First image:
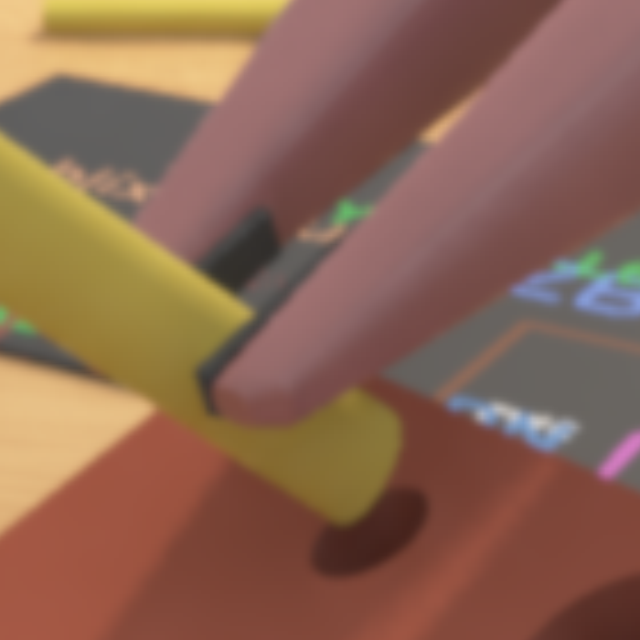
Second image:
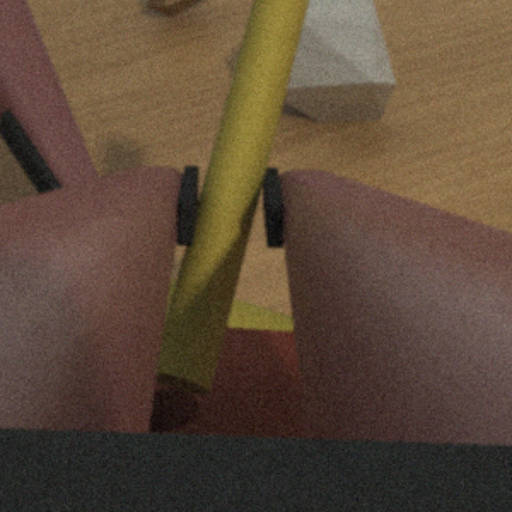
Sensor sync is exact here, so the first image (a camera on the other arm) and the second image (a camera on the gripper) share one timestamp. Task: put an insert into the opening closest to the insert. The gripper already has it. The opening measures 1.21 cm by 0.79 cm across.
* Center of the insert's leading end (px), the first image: (364, 467)
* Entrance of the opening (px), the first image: (369, 531)
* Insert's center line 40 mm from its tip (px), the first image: (18, 234)
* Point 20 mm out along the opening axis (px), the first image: (318, 346)
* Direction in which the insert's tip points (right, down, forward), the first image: [0.70, 0.40, 0.59]
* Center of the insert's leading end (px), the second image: (180, 384)
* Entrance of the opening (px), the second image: (161, 409)
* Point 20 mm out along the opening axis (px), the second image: (164, 222)
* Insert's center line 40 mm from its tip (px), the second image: (271, 39)
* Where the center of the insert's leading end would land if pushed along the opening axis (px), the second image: (179, 421)
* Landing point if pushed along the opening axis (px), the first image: (373, 501)
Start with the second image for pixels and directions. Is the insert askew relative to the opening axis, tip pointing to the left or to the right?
Left
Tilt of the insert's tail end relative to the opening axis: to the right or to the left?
Right
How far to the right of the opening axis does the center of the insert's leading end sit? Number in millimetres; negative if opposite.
1.9
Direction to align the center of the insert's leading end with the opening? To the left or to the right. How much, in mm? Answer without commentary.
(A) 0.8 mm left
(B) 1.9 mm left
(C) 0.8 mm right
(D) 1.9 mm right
B
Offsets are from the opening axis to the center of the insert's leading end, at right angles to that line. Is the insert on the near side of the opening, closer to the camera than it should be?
Yes
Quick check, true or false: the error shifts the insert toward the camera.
True
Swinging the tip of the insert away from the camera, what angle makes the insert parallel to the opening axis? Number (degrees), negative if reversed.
27
